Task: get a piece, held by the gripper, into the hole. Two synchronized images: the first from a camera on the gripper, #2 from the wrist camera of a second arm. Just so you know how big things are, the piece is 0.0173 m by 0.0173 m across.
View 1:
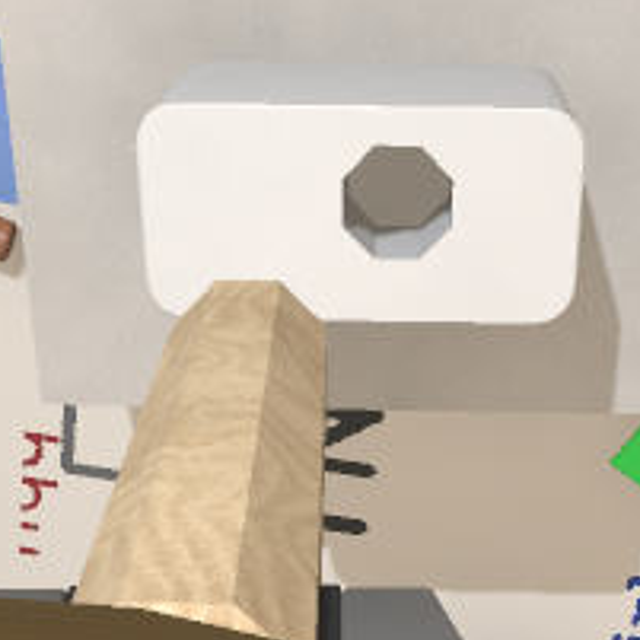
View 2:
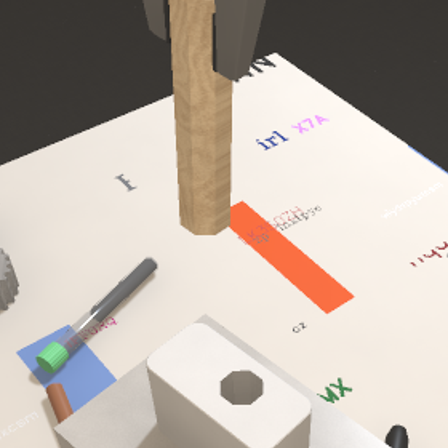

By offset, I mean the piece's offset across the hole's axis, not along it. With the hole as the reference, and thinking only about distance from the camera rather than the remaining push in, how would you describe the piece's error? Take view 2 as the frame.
Further from the camera than the target
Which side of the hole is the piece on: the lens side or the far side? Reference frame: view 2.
the far side
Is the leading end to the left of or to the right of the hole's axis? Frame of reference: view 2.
Left
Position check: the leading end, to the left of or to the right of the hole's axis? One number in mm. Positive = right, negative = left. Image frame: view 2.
-9.8
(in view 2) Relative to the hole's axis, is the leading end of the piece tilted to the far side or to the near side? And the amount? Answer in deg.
1.1° to the far side
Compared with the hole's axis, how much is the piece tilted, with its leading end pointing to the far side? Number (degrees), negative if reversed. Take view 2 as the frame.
1.1
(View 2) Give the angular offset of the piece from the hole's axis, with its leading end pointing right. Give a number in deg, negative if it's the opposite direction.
-2.8
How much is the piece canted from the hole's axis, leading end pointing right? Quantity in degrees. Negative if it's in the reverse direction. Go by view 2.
-2.8
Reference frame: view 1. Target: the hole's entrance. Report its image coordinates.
(397, 203)
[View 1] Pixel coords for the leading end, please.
(251, 355)
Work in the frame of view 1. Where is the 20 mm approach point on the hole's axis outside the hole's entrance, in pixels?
(395, 233)
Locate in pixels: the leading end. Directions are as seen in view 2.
(205, 219)
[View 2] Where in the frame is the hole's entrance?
(241, 387)
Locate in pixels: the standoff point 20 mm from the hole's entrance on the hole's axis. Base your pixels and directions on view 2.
(240, 358)
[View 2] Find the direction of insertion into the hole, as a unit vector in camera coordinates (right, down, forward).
[-0.05, 0.63, 0.77]
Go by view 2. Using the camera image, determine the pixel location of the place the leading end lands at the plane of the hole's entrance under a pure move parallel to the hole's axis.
(217, 366)
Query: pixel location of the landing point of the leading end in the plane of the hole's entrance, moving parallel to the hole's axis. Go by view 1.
(302, 196)
